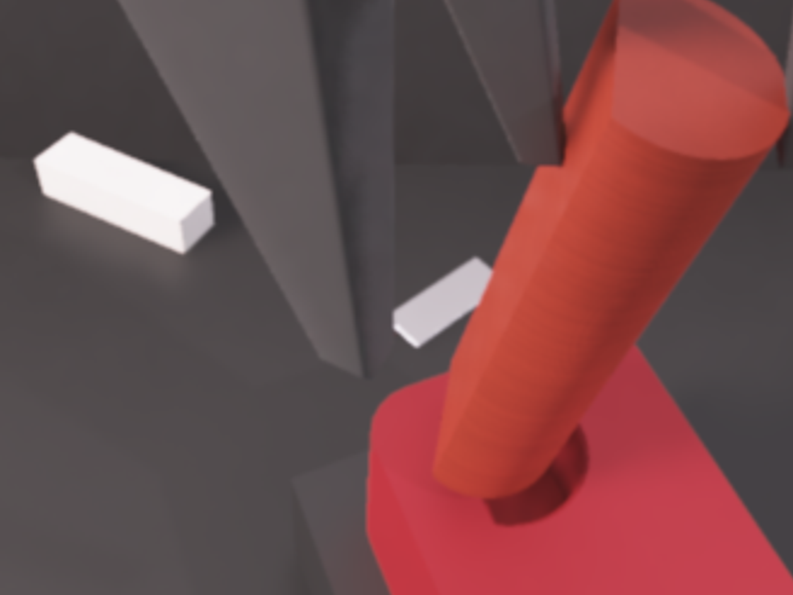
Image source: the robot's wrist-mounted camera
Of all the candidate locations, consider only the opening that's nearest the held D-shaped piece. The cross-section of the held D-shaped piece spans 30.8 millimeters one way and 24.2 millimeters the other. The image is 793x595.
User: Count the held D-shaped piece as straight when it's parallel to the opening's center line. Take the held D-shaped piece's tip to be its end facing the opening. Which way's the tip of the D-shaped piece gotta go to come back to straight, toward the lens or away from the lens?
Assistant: Toward

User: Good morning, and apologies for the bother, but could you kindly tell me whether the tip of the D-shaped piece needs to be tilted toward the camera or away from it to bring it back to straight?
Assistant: Toward

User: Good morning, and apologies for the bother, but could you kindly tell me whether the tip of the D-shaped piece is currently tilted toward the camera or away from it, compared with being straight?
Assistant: Away

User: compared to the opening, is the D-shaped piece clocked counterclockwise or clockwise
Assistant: clockwise

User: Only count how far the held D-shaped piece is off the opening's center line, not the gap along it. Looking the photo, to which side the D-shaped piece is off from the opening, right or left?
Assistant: Left

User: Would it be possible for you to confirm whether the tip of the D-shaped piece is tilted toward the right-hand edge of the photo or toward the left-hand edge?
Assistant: It is tilted toward the left-hand edge.

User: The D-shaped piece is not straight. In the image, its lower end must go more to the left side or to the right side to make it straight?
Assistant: right

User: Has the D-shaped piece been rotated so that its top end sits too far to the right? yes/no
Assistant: yes
